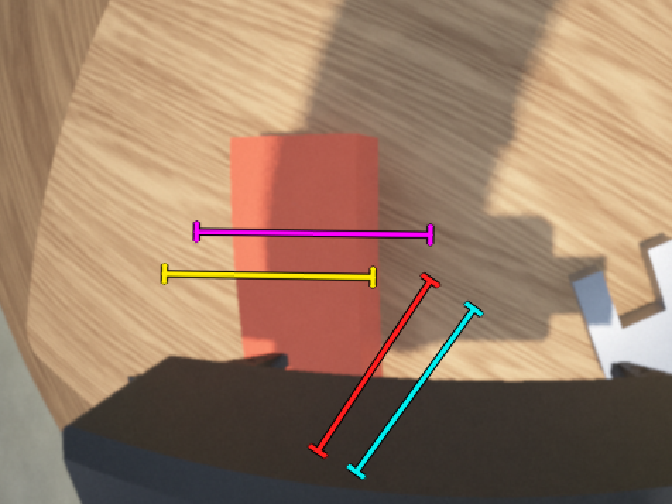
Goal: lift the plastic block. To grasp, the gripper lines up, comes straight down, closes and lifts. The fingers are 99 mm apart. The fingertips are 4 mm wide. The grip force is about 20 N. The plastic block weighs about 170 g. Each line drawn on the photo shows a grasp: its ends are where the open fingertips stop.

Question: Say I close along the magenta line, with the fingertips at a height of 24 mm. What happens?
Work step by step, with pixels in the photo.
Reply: Open fingertips: (196, 231) and (430, 234)
Way in: clear.
The fingers overlap it by 11 mm from their tips.
Width at the pads: 49 mm
Once gripped, the pads press on it head-on.
Weight: about 170 g
Center of mass: (309, 275), 18 mm horizontally from the middle of where it's gripped
The pads can hold that.
Answer: It's held firmly, and lifts cleanly.
